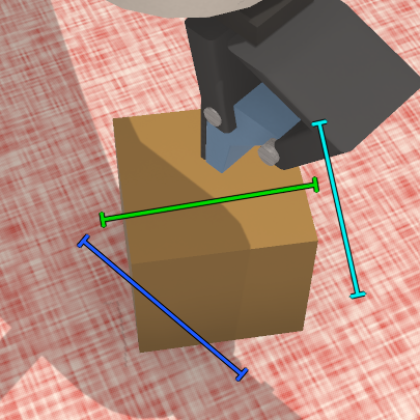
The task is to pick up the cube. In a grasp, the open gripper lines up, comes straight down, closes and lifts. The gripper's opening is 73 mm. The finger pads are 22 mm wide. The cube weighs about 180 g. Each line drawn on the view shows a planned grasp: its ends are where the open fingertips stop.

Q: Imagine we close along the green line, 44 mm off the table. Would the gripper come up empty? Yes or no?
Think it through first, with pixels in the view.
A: Open fingertips: (102, 219) and (315, 184)
Way in: clear.
The fingers overlap it by 14 mm from their tips.
Width at the pads: 59 mm
Once gripped, the pads press on it head-on.
Weight: about 180 g
Center of mass: (210, 227), 1 mm horizontally from the middle of where it's gripped
The pads can hold that.
Answer: No
